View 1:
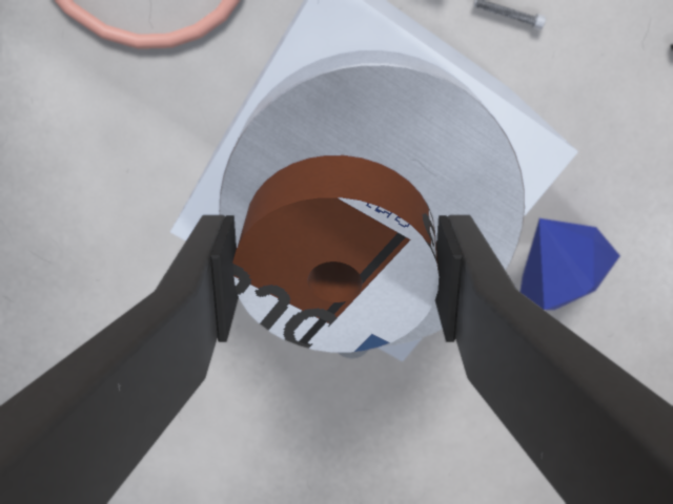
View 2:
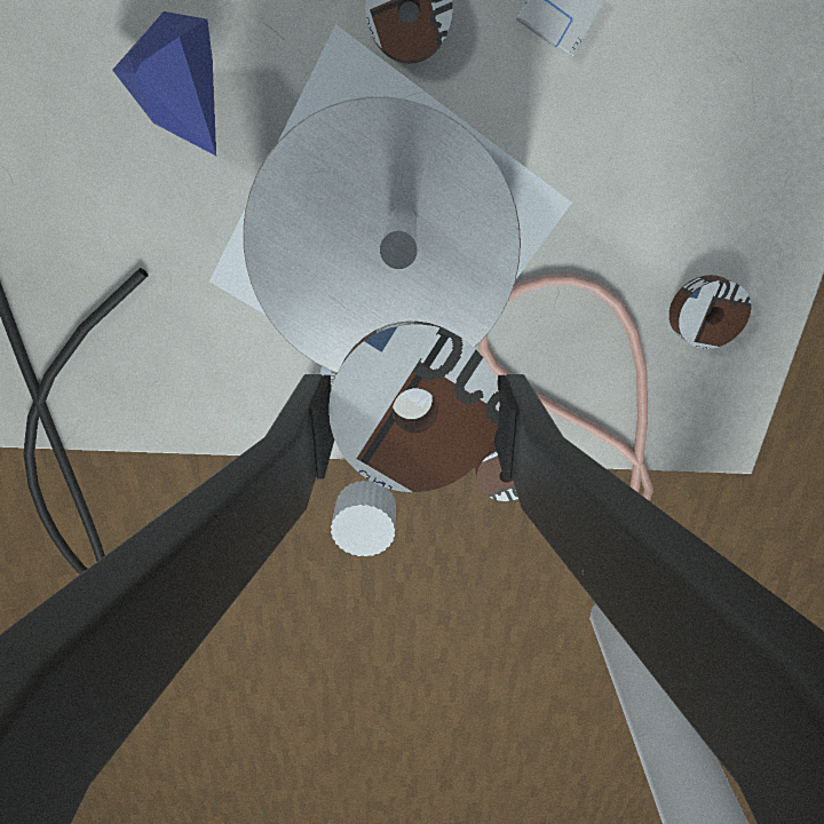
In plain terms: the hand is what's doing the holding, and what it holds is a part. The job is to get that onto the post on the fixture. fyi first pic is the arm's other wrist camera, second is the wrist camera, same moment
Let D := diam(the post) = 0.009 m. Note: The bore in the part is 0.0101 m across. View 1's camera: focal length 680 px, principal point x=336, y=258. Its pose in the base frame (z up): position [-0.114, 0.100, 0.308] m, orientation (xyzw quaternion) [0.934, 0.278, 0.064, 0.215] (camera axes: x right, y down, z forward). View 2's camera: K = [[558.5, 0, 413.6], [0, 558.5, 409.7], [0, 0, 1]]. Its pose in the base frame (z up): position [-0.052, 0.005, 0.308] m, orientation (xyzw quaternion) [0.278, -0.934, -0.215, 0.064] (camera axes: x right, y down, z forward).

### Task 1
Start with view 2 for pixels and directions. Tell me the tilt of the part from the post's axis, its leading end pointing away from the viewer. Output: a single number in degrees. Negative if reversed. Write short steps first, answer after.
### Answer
If it were straight, the part would be seen about 25° from end-on
It's seen about 12° from end-on
Its rear end leans 25 - 12 = 13° toward the viewer, so its leading end points away from the viewer
=> 13
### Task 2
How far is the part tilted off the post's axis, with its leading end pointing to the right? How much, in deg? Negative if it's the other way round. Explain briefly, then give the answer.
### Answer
Leading end at x=411, y=399
10 mm back along its center line: x=414, y=407
If it were straight, that would be at x=411, y=417
The difference has a component of 2.3 px to the right
At about 4.37 px/mm, that's 2.3 / 4.37 = 0.5 mm
Its rear end leans asin(0.5 / 10) = 3° that way, so its leading end points to the left
=> -3
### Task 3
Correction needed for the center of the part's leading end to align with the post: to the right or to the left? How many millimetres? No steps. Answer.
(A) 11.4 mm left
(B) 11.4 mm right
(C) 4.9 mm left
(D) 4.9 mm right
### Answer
C
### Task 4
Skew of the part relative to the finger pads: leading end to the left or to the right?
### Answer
left
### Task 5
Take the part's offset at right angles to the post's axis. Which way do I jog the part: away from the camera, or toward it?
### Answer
toward
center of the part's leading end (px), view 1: x=339, y=236
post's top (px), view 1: x=352, y=342
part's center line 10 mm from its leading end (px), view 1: x=336, y=268
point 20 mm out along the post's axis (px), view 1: x=354, y=394
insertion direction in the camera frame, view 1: [0.00, -0.44, 0.90]
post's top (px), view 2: x=398, y=250
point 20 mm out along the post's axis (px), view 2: x=396, y=267
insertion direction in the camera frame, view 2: [0.00, -0.44, 0.90]
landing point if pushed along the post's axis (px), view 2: x=411, y=379
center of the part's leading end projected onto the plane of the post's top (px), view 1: x=339, y=212
